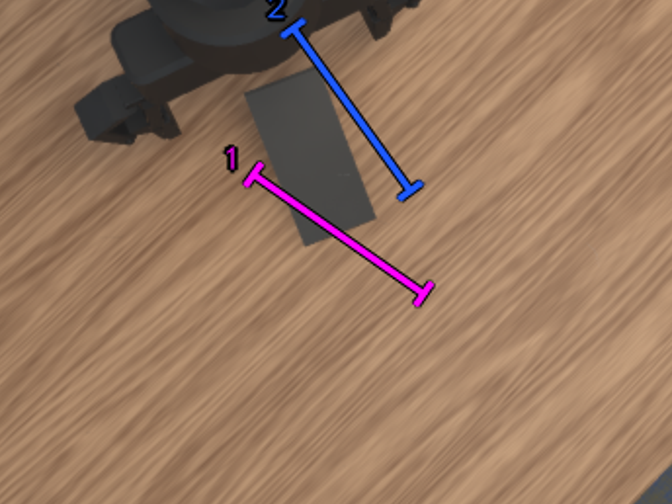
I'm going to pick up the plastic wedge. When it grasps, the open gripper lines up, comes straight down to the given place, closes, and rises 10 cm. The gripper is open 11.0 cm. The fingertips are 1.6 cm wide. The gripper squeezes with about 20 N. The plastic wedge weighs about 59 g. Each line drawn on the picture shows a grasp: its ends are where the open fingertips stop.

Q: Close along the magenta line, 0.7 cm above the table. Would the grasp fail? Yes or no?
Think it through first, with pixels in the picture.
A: Open fingertips: (253, 174) and (423, 293)
Way in: clear.
The fingers overlap it by 1.3 cm from their tips.
They meet a corner or a slope.
That's too steep for friction to hold.
Answer: Yes
